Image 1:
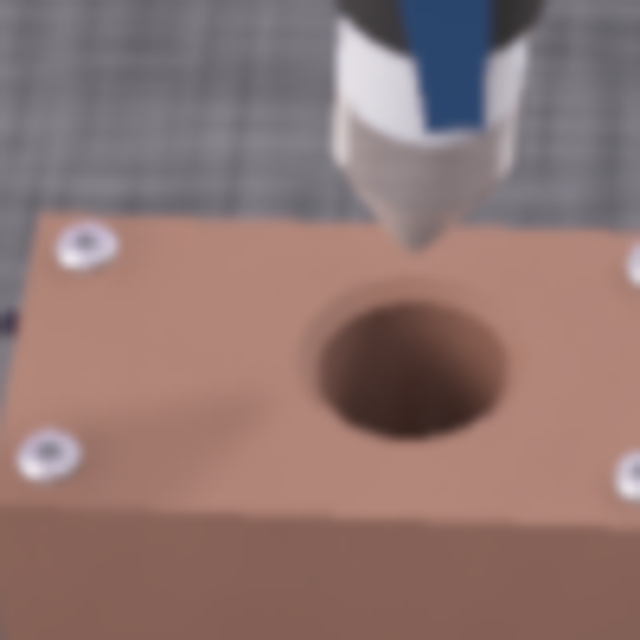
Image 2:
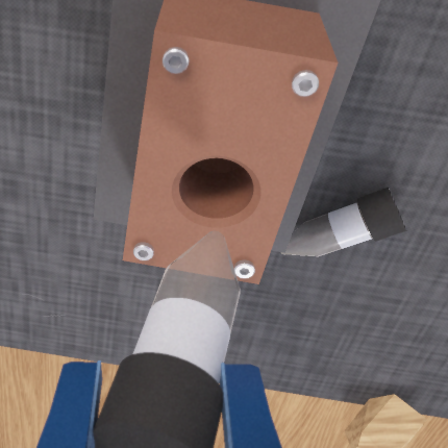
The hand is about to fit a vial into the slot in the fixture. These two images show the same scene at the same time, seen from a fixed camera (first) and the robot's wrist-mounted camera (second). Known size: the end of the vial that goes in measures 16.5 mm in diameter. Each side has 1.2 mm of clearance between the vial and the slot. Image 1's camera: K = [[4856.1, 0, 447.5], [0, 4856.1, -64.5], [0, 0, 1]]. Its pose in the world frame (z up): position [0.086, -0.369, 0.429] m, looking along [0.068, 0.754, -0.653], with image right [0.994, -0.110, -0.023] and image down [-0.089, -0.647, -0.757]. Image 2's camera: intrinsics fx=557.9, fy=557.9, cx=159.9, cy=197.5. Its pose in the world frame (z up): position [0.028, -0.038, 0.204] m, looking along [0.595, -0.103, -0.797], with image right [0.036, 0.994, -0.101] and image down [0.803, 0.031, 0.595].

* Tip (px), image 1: (415, 234)
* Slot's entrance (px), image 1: (412, 357)
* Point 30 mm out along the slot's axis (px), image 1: (403, 132)
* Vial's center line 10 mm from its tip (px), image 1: (421, 172)
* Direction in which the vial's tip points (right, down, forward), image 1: [-0.06, 0.63, 0.78]
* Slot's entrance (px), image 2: (215, 193)
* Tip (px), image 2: (216, 237)
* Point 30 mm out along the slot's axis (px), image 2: (212, 277)
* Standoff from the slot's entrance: 16 mm
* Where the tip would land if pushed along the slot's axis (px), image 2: (217, 195)
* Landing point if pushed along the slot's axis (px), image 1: (420, 353)
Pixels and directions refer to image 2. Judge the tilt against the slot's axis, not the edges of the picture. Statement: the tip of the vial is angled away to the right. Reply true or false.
true
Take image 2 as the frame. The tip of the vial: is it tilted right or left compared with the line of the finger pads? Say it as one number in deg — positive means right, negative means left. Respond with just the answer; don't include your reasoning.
16
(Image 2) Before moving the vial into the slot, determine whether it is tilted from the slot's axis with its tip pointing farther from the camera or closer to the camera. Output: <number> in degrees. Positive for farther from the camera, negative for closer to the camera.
-4
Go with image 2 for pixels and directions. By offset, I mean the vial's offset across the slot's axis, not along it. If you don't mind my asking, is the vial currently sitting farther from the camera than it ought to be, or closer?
farther
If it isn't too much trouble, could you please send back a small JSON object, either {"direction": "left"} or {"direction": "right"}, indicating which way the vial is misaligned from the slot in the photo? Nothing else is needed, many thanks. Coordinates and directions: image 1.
{"direction": "right"}
